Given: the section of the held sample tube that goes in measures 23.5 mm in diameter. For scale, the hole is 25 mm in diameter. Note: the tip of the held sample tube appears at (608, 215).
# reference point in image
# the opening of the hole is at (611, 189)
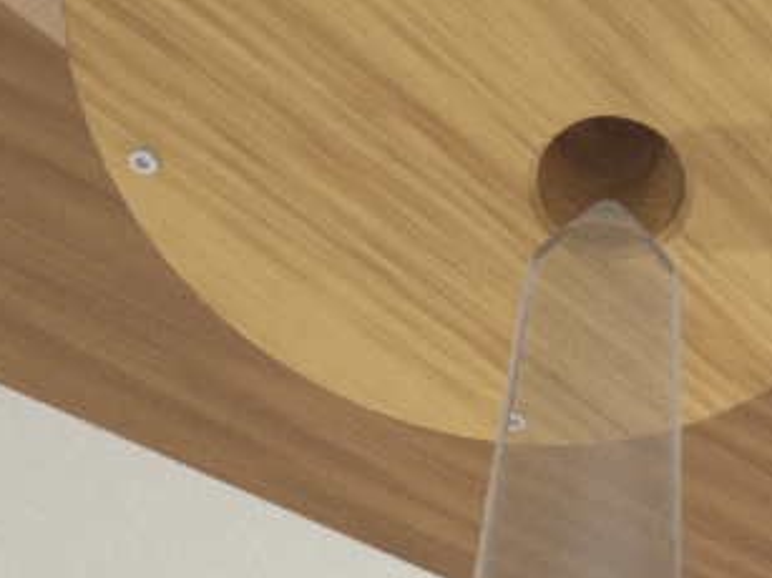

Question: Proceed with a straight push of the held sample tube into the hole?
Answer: Yes. It's lined up and straight, so slide it straight in.
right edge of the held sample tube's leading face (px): (626, 217)
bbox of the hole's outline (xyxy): [536, 120, 685, 252]
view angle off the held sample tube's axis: 32°
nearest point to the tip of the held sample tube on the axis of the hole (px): (608, 214)
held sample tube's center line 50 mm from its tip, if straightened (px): (591, 417)
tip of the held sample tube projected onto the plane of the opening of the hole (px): (610, 190)
